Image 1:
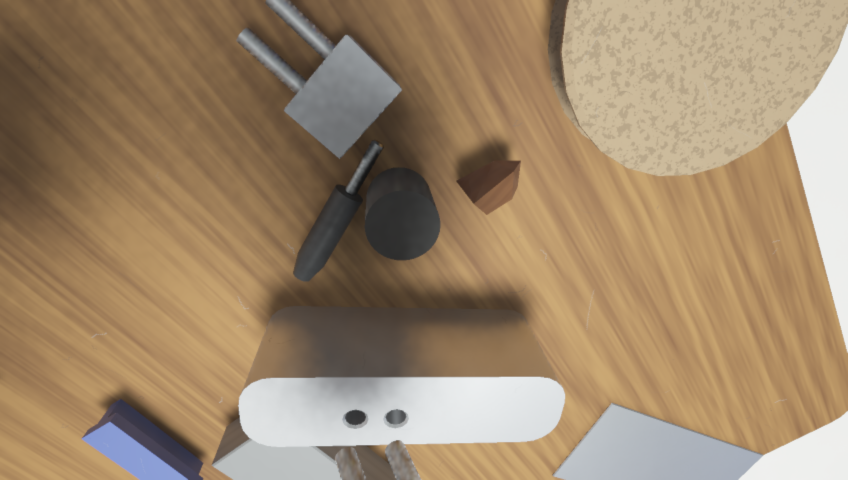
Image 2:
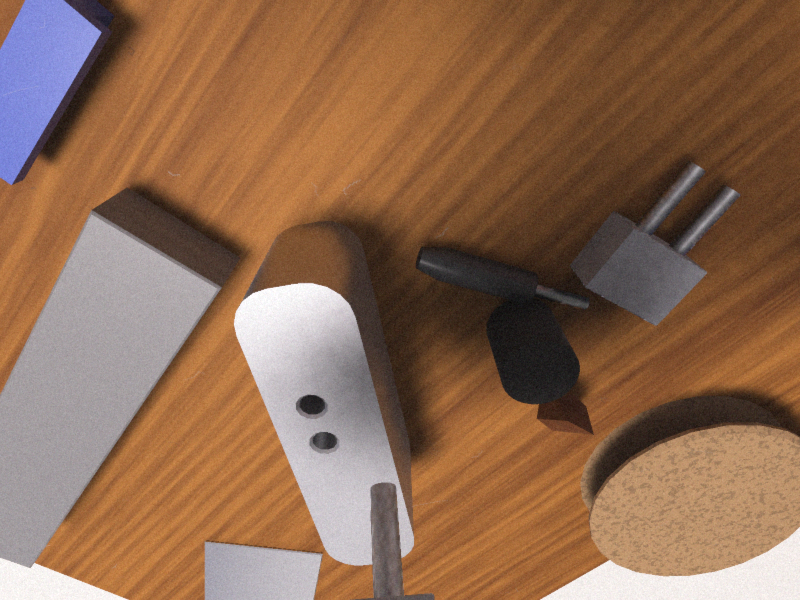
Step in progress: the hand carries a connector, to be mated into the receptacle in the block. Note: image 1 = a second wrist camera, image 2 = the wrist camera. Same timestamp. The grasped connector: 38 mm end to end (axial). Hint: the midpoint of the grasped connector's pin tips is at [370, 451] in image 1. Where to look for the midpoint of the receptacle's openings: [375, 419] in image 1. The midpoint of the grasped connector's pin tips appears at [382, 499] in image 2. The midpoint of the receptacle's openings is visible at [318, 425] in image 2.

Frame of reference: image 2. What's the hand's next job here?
Tilt the connector's rear end 6° left and 18° to the near side, pivoting on its tip. Twist it 12° counterclockwise, as seen from its rear end. Shift the connector 15.4 mm left and 6.7 mm to the far side. Then guide it straight in.
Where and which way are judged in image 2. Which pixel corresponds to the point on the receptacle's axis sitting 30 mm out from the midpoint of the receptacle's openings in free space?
[298, 537]
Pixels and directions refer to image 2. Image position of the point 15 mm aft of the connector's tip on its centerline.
[387, 586]
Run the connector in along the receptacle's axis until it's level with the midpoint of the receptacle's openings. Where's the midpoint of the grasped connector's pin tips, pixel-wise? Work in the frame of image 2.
[384, 410]
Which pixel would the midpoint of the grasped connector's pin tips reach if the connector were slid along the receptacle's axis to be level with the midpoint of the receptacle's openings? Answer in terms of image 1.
[371, 374]
